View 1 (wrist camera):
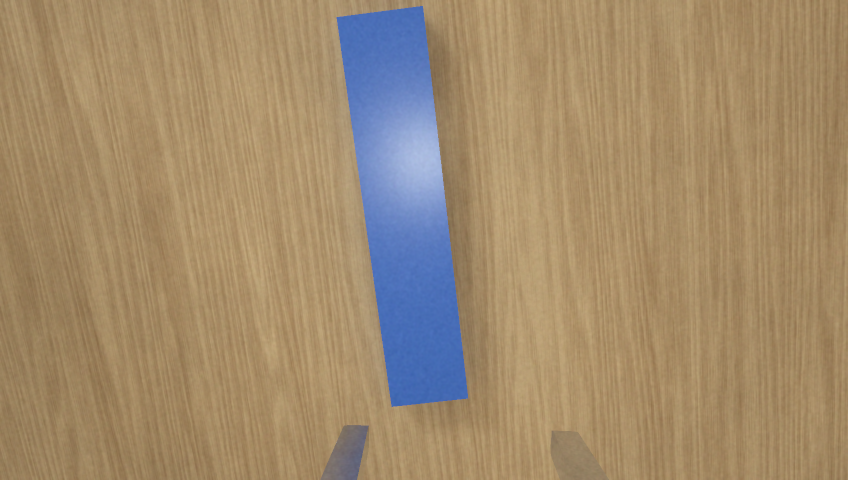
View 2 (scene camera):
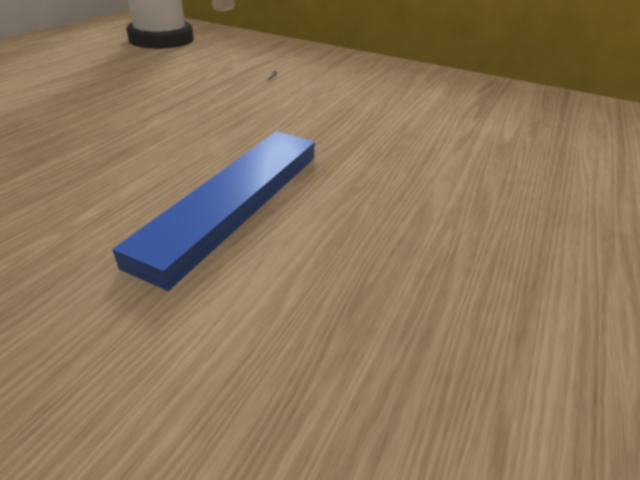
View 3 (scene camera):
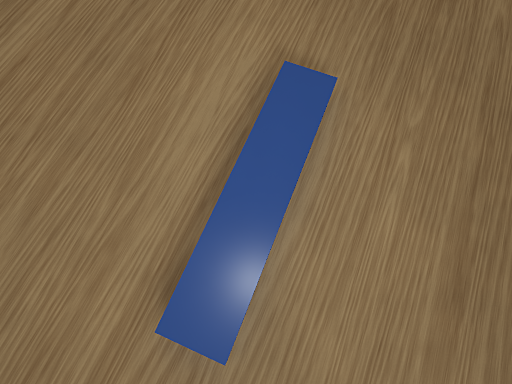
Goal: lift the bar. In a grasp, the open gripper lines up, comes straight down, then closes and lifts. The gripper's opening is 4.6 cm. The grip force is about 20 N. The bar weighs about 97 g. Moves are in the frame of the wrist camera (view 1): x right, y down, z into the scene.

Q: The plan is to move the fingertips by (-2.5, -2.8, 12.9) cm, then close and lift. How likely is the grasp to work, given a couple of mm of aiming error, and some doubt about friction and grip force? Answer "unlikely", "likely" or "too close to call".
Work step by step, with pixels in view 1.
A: Open fingertips: (344, 284) and (439, 286)
Their height above the table: 0.7 cm
Way in: a finger hits the bar at (449, 285).
Answer: unlikely

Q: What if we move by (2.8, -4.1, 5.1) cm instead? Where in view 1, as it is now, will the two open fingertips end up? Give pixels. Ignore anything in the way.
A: (464, 265) and (598, 269)

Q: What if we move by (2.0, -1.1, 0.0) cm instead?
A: (447, 391) and (629, 396)
